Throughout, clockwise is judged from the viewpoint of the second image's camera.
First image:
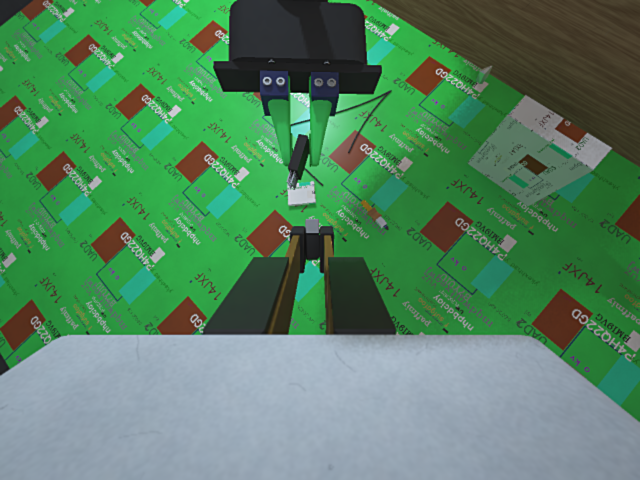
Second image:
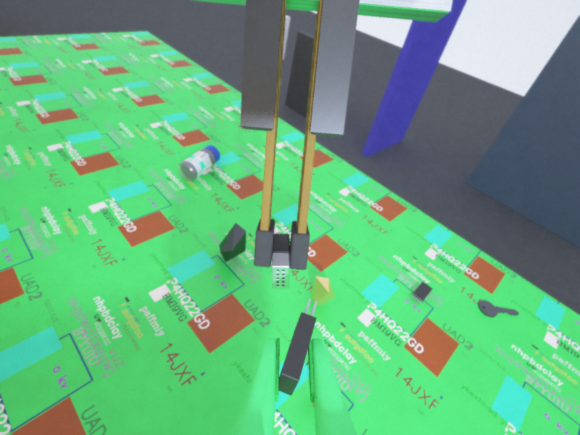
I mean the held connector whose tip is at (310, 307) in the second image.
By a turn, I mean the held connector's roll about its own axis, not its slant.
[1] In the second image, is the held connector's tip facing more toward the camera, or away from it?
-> away
